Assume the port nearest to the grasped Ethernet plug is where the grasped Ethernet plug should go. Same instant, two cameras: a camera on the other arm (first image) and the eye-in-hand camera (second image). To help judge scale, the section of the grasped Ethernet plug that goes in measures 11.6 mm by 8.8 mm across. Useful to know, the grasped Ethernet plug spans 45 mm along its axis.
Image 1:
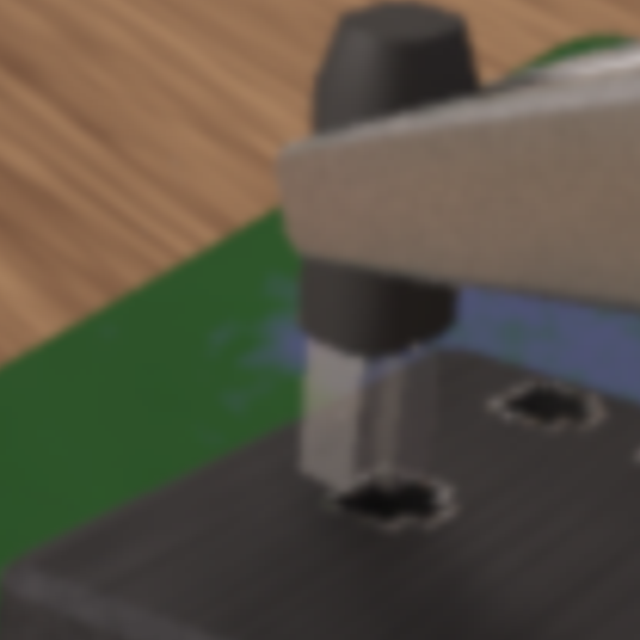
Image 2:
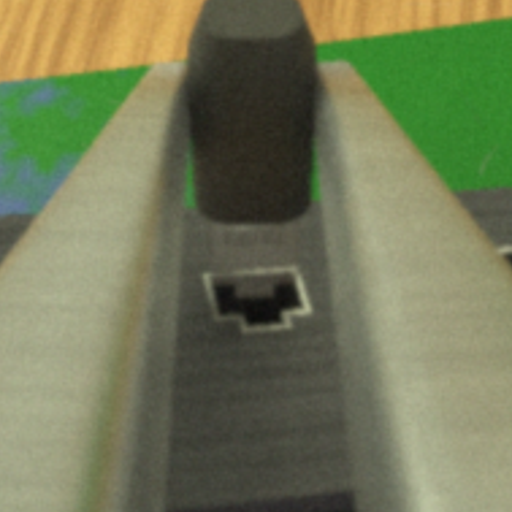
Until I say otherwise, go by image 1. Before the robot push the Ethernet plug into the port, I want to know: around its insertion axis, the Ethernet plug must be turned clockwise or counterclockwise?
Counterclockwise
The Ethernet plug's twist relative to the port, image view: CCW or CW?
CW
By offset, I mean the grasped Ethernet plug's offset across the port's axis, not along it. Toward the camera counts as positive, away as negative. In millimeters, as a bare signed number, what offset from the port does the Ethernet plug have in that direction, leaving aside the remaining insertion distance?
-1
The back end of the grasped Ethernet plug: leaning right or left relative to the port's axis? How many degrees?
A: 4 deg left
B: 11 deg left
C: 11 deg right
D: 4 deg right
A
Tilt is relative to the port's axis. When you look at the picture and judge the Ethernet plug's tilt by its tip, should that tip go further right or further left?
The tip should go further left.
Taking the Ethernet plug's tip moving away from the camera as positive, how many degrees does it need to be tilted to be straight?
-8°
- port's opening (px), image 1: (386, 496)
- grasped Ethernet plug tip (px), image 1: (365, 464)
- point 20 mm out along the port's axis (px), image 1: (418, 302)
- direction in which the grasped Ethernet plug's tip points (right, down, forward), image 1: [-0.10, 0.90, 0.43]
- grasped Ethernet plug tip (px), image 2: (254, 266)
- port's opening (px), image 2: (256, 293)
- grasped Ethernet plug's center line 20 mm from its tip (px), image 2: (252, 166)
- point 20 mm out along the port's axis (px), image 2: (278, 193)
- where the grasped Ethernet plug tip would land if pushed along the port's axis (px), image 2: (251, 278)
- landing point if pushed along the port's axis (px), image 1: (361, 488)
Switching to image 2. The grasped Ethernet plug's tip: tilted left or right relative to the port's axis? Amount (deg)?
8 deg right
